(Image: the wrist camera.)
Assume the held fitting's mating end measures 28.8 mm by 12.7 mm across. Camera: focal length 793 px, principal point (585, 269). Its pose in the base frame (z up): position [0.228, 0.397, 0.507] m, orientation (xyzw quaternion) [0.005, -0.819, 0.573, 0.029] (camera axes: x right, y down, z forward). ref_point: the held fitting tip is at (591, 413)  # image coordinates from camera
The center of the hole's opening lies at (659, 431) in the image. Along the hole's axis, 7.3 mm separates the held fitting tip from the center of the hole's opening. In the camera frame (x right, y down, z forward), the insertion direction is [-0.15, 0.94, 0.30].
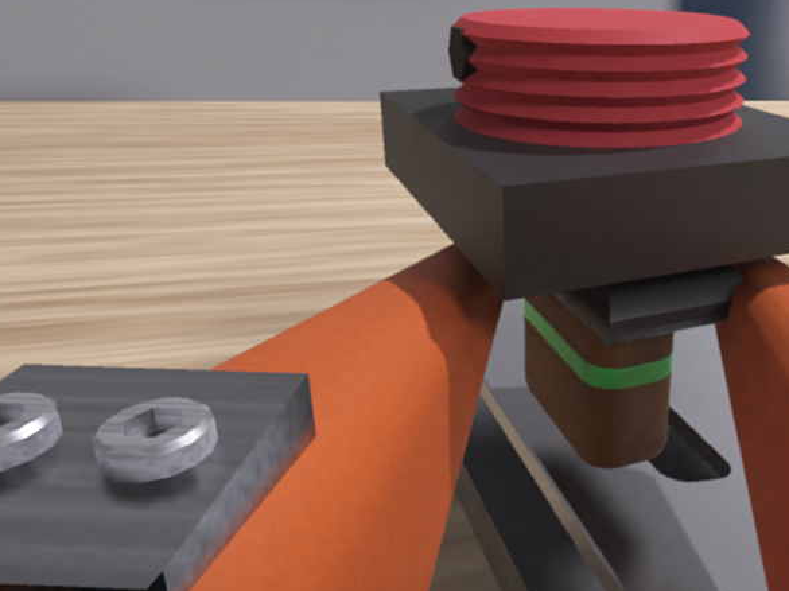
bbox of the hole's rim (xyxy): [596, 389, 730, 482]
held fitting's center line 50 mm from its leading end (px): (598, 69)
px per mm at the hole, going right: 6.1
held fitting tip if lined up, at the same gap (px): (667, 391)
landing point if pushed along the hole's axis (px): (583, 456)
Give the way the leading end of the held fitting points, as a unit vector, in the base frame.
[-0.04, -0.03, -1.00]
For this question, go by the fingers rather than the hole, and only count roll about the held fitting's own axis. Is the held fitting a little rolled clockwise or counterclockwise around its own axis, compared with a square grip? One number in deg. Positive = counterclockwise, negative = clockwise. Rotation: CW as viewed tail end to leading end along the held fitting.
+27
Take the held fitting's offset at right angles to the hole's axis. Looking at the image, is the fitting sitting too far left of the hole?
Yes
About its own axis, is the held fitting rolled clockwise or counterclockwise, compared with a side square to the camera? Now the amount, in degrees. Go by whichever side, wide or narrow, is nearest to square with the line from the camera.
counterclockwise, 26 deg
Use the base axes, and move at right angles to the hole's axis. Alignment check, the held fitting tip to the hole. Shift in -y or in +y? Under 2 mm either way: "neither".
-y
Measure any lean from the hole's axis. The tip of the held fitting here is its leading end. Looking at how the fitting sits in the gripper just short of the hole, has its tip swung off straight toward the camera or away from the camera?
Its tip has swung 5° away from the camera.
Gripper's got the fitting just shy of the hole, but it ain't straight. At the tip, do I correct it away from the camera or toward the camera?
Toward
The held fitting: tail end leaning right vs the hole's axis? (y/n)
no
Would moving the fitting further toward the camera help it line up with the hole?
No
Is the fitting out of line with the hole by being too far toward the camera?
Yes
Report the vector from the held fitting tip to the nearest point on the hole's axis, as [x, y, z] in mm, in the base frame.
[-12.9, -10.8, -1.8]
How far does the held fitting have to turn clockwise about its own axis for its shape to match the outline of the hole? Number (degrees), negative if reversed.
+1
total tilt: 9 deg
